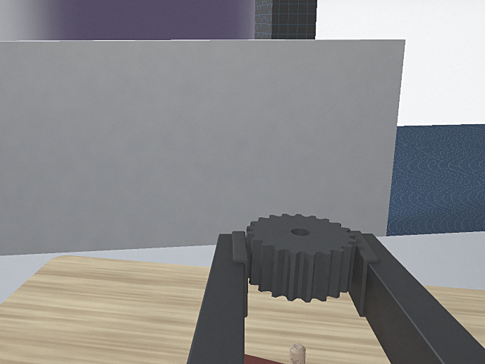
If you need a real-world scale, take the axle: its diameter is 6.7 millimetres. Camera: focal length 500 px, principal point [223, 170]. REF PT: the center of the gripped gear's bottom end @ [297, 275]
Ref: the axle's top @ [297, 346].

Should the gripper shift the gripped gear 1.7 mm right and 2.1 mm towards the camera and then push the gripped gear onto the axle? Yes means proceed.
No. Tilt the gripped gear's tail end 2° towards the camera, pivoting on its lower end. Then make that move, and push it straight on.
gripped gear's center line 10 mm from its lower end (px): [299, 252]
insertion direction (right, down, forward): [0.00, 0.96, 0.28]
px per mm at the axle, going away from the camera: 1.5
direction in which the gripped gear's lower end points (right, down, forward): [-0.03, 0.97, 0.25]
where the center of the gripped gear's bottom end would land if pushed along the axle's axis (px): [294, 342]
